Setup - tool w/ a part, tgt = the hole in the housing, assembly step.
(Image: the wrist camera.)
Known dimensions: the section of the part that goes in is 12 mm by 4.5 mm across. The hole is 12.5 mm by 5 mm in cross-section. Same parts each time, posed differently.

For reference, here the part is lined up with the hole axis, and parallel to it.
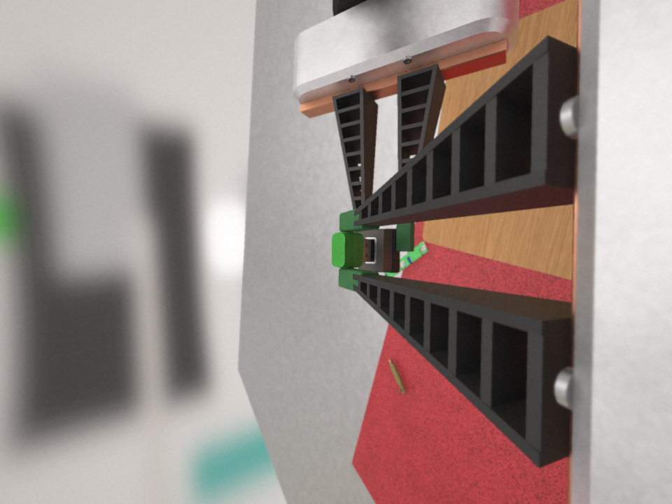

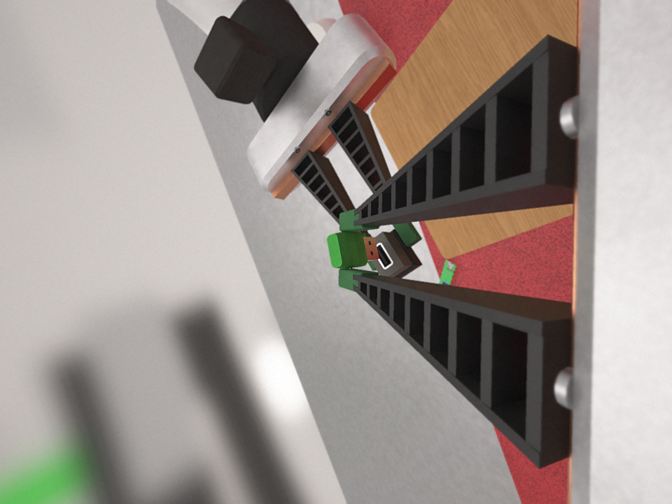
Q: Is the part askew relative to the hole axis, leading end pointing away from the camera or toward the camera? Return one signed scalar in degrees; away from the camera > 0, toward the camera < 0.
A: -6.8

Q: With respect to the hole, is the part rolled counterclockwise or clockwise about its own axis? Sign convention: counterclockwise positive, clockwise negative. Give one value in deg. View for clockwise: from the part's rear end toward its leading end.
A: -20.9

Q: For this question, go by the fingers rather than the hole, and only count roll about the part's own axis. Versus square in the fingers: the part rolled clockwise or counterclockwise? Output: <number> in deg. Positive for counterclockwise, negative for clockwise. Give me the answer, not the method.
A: 13.5

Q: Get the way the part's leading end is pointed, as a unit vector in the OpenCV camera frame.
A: [0.68, -0.04, 0.73]
